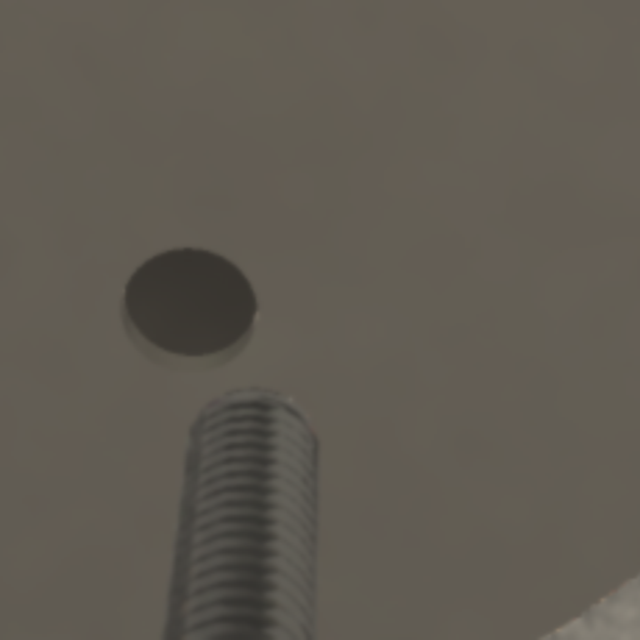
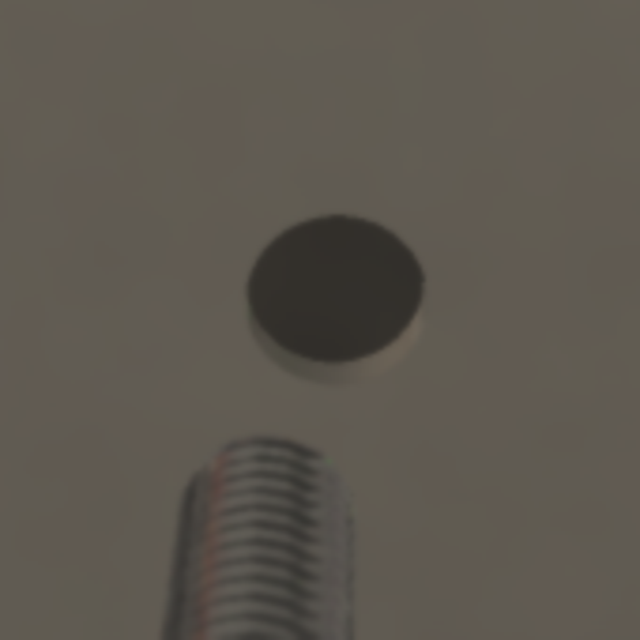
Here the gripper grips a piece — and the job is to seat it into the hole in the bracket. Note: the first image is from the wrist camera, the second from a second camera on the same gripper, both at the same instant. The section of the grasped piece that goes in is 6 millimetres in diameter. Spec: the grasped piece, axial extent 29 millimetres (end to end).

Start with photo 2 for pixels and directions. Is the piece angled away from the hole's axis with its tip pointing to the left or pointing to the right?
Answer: right
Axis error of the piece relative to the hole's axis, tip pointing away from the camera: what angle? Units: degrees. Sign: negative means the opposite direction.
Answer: 0
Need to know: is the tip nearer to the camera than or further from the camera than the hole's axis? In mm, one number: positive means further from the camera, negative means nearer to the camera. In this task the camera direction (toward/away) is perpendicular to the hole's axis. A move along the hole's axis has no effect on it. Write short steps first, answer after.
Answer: Photo 2: tip at (267, 512), hole at (336, 300)
Photo 1: tip at (253, 443), hole at (189, 311)
Let g be the gap along the axis, d the offset away from photo 2's camera, and s the offset to the right in photo 2
s ≈ -2.7 mm
In photo 2 it looks 6.5 mm out along the axis: 0.46 g + 0.89 d + 0.03 s = 6.5
In photo 1 it looks 5.1 mm out along the axis: 0.47 g - 0.39 d - 0.79 s = 5.1
Solving: g = 8.7 mm, d = 2.9 mm
Answer: +2.9
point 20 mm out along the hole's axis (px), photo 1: (144, 564)
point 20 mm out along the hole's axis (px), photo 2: (360, 634)
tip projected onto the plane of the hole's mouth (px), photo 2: (266, 378)
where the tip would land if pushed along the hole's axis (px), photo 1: (262, 344)
